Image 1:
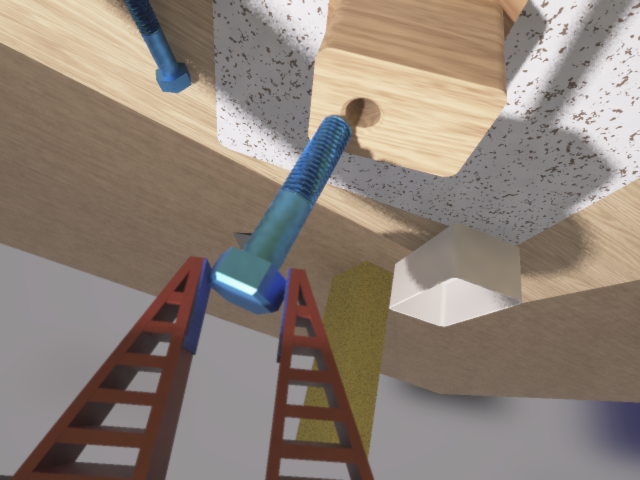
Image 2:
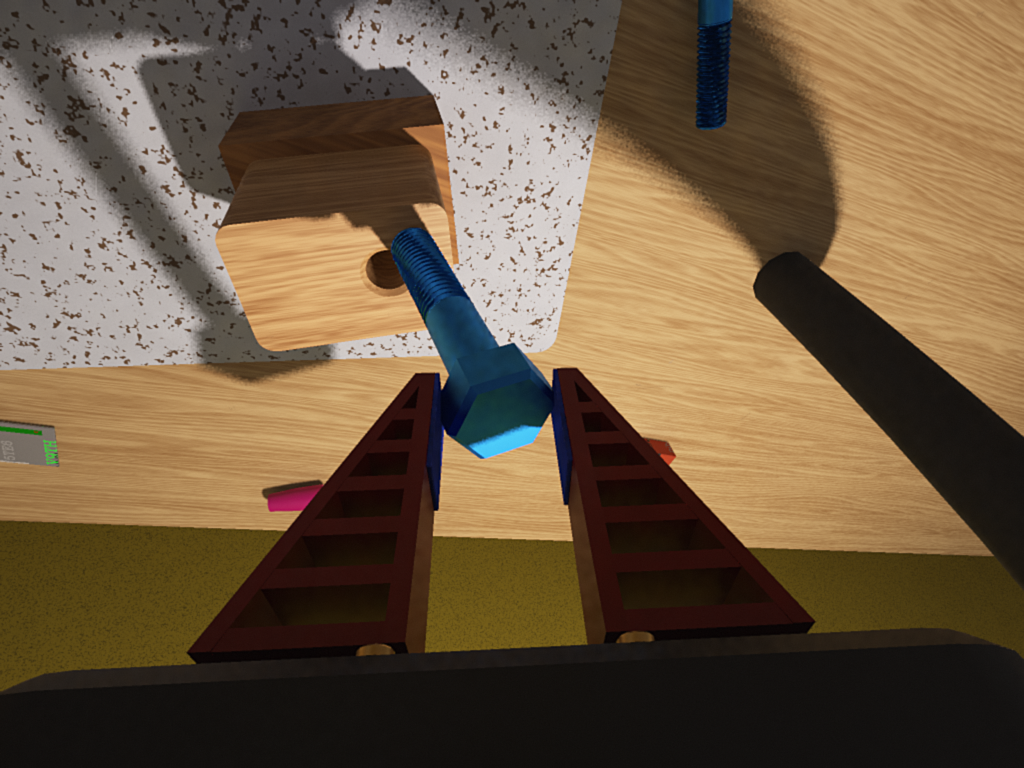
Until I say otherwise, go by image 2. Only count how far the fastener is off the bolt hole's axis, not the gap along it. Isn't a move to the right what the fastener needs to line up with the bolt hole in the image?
No
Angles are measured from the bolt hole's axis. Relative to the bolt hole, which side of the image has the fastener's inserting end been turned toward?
Left
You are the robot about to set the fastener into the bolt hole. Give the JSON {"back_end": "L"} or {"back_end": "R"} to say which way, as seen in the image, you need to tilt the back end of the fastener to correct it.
{"back_end": "L"}
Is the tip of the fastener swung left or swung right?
It's swung left.
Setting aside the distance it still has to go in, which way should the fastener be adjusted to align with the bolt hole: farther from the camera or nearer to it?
Farther
